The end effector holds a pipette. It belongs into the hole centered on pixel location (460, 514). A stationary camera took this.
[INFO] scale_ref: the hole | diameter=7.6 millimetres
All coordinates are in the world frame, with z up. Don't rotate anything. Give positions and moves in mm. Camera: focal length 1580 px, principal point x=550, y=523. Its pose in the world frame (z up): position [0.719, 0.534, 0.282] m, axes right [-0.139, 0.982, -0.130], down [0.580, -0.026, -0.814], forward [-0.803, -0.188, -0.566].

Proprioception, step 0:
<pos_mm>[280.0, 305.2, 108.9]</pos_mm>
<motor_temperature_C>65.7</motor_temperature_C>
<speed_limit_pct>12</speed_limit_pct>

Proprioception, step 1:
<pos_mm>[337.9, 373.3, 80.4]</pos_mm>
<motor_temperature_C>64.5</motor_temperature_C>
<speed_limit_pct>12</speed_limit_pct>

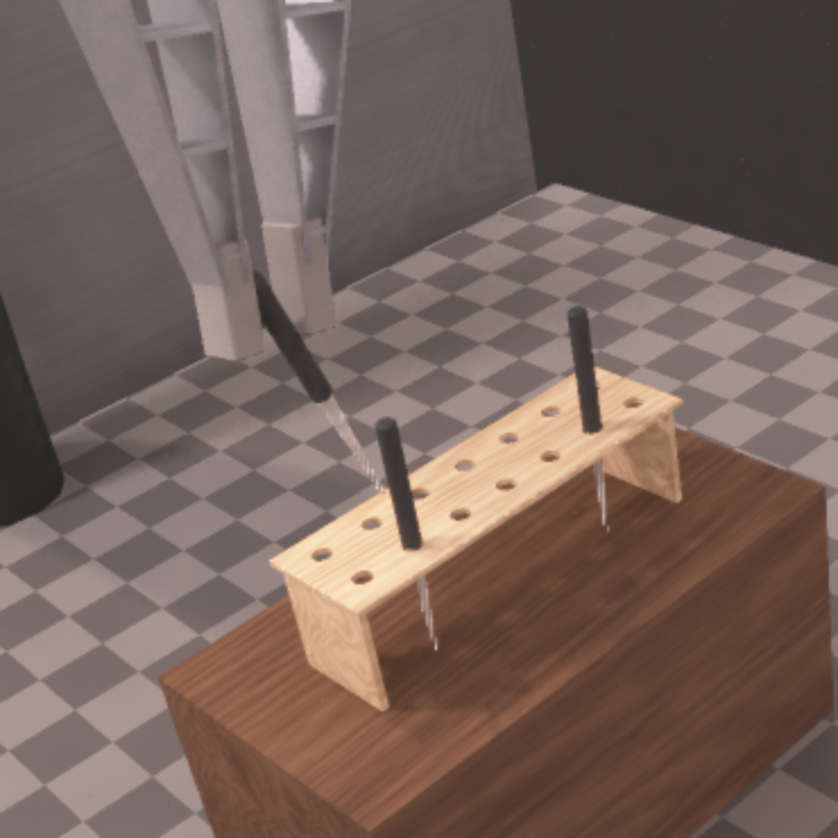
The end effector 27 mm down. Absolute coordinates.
[337.9, 373.3, 53.4]
